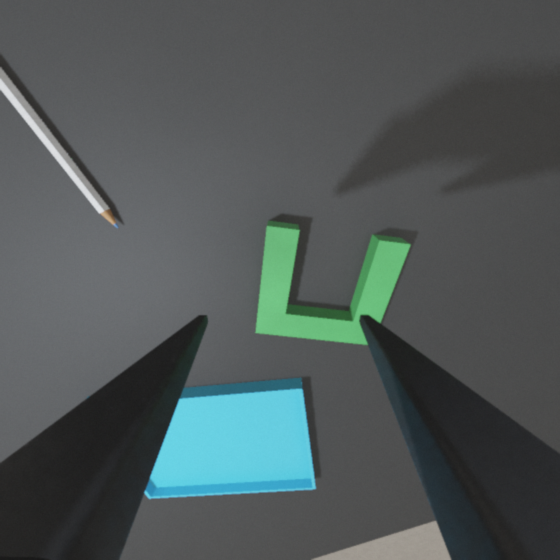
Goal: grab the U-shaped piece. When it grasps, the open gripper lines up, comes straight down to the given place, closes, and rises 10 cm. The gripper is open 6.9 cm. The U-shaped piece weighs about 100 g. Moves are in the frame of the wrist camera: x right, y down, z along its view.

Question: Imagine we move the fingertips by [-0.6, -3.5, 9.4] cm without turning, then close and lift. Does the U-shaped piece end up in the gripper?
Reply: Yes.

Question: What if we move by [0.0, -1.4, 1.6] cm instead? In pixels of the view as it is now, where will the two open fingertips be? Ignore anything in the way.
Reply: [216, 287] and [349, 287]

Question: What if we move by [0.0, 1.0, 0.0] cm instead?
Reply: [207, 340] and [359, 340]

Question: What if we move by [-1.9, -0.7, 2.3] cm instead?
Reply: [185, 299] and [310, 299]

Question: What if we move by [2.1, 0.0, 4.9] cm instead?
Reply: [261, 306] and [367, 306]

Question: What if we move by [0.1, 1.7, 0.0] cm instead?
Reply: [210, 356] and [362, 355]

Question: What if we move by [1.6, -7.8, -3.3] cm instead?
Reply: [227, 91] and [442, 88]

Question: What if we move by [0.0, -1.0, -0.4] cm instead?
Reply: [205, 296] and [362, 296]
